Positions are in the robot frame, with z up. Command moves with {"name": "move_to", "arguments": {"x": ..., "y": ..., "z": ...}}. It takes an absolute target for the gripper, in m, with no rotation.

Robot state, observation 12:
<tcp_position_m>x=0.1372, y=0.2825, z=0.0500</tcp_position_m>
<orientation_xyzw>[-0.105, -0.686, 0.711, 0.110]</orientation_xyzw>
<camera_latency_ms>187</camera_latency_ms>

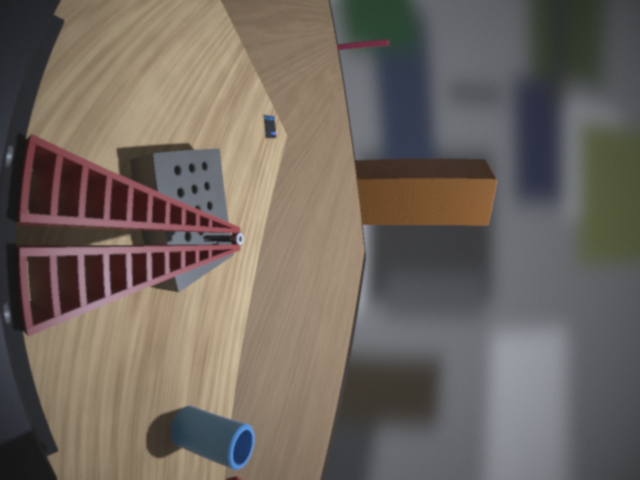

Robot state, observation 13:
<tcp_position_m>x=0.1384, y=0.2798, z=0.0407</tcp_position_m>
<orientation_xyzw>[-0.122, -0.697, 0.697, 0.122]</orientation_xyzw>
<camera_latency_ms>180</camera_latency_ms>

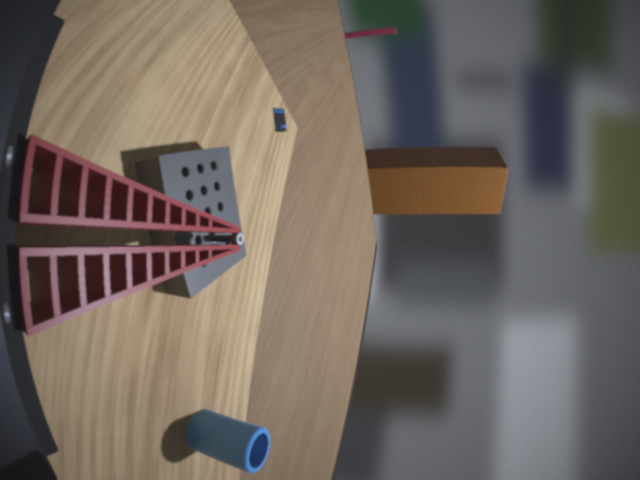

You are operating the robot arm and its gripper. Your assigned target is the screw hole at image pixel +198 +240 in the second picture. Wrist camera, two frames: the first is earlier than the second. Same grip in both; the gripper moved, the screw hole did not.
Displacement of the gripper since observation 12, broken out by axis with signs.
x=0.0012, y=-0.0027, z=-0.0093
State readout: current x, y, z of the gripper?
x=0.1384, y=0.2798, z=0.0407
